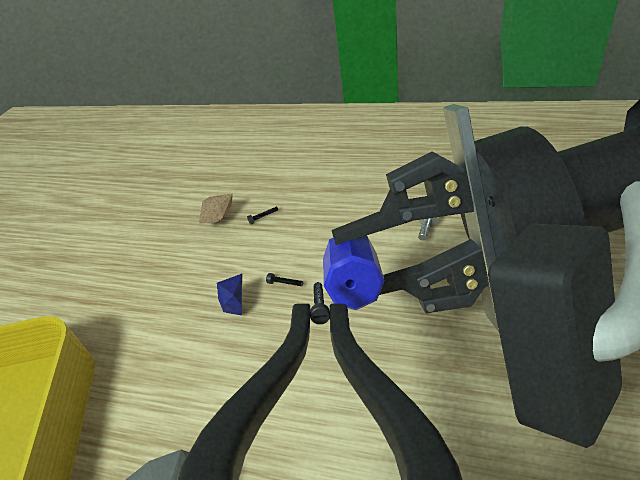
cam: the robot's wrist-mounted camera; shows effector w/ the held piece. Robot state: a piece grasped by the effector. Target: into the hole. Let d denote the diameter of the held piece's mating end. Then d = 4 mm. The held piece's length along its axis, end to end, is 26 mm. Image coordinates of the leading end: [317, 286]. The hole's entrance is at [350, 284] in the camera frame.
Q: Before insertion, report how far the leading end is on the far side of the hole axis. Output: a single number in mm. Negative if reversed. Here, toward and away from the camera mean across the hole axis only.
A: -6.9
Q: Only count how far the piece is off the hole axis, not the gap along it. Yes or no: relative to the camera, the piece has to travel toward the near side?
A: No
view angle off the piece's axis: 27 degrees
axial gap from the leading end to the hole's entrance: 13.5 mm
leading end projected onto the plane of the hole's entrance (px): [318, 272]
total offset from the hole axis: 16.0 mm
